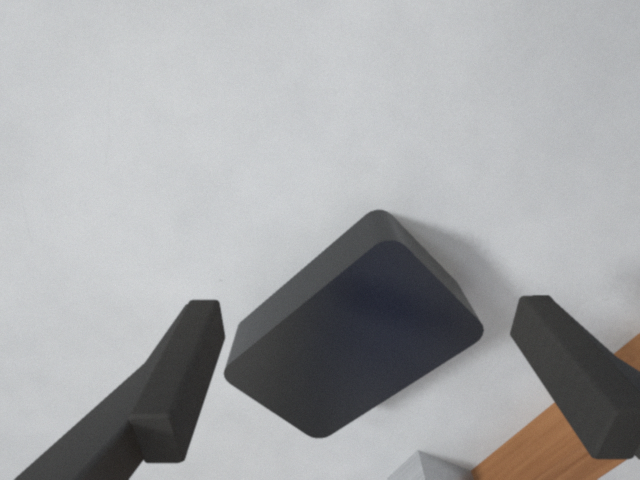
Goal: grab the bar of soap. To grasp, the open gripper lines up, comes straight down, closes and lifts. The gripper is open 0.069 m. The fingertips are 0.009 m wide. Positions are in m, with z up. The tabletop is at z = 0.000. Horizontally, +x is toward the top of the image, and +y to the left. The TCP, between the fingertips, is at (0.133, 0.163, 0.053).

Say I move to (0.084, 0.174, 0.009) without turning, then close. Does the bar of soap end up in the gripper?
No

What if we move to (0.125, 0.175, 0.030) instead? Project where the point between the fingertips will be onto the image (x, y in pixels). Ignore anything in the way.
(318, 287)

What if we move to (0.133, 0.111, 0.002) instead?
(493, 227)

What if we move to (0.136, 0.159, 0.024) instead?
(371, 246)

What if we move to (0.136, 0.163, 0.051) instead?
(367, 298)

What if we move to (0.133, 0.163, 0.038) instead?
(361, 281)

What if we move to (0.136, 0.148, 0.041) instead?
(418, 278)

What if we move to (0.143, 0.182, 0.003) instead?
(297, 202)
